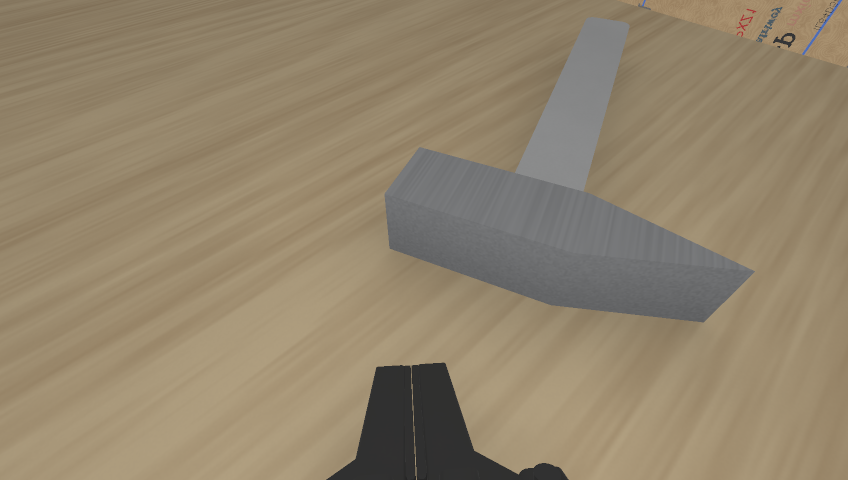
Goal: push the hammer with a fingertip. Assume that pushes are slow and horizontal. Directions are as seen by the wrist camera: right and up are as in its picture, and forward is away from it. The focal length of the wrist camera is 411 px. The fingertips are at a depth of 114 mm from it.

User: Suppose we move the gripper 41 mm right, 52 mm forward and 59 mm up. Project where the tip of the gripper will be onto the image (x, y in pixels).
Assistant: (517, 193)

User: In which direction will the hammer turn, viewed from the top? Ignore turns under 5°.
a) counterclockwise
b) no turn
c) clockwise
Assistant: c
